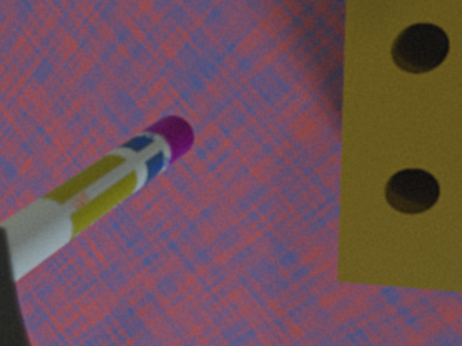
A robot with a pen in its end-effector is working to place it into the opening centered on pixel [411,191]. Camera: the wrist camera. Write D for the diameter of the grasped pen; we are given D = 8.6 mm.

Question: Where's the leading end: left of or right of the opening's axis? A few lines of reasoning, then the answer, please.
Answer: Leading end at [175, 134], opening at [411, 191]
Gap along the axis ≈ 17.2 mm
Pushed straight in, it lands at [204, 120]
Its miss has a component of 216.9 px left
Scale that way ≈ 5.31 px/mm
Offset = 216.9 / 5.31 = 40.8 mm
Final answer: left

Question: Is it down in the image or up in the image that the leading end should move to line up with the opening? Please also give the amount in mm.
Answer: 8.4 mm down

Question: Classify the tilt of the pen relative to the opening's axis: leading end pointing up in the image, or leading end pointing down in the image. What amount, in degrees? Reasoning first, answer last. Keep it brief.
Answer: Leading end at [175, 134]
50 mm back along its center line: [45, 225]
If it were straight, that would be at [61, 192]
The difference has a component of 36.8 px down in the image
At about 5.95 px/mm, that's 36.8 / 5.95 = 6.2 mm
Its back end leans asin(6.2 / 50) = 7° that way, so its leading end points up in the image
Final answer: 7° up

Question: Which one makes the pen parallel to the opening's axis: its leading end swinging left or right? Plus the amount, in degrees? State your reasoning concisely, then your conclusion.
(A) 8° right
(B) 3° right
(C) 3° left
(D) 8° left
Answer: Leading end at [175, 134]
50 mm back along its center line: [45, 225]
If it were straight, that would be at [61, 192]
The difference has a component of 14.4 px left
At about 5.78 px/mm, that's 14.4 / 5.78 = 2.5 mm
Its back end leans asin(2.5 / 50) = 3° that way, so its leading end points right
Final answer: C

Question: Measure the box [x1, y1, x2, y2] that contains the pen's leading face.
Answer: [159, 118, 191, 150]

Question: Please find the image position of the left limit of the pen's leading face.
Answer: [159, 132]

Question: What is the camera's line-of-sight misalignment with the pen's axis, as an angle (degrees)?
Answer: 29

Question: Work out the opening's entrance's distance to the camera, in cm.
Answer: 19.1 cm
